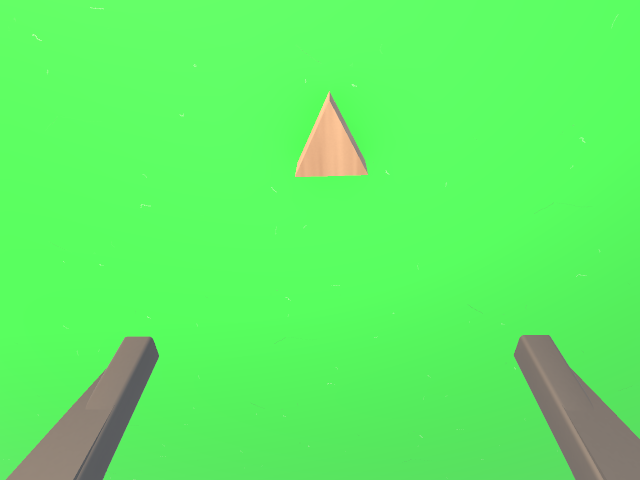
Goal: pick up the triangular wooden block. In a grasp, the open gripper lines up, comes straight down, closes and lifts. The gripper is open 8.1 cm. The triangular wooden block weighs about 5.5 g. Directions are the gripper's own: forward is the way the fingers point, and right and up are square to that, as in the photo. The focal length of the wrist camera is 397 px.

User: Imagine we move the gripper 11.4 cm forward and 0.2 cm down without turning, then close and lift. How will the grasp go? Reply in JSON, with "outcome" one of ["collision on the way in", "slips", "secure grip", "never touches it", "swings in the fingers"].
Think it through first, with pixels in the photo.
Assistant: Open fingertips: [246, 165] and [419, 162]
Their height above the table: 0.5 cm
Way in: clear.
The fingers overlap it by 1.3 cm from their tips.
Width at the pads: 3.2 cm
Once gripped, the pads press on it head-on.
Weight: about 5.5 g
Center of mass: [330, 145], 1.0 cm horizontally from the middle of where it's gripped
The pads can hold that.
Answer: {"outcome": "secure grip"}

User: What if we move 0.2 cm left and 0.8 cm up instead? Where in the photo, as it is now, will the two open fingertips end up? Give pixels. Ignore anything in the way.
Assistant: [137, 321] and [512, 319]

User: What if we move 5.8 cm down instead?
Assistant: [203, 477] and [470, 479]

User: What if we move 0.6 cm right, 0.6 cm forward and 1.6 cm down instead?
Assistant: [201, 373] and [514, 373]

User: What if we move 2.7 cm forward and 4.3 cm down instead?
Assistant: [217, 373] and [453, 373]

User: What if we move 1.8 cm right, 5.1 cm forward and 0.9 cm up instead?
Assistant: [262, 206] and [515, 203]

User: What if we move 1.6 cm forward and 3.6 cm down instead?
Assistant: [204, 389] and [467, 389]

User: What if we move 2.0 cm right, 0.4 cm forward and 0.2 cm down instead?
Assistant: [247, 338] and [593, 337]

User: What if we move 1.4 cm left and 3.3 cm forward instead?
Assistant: [150, 262] and [422, 260]
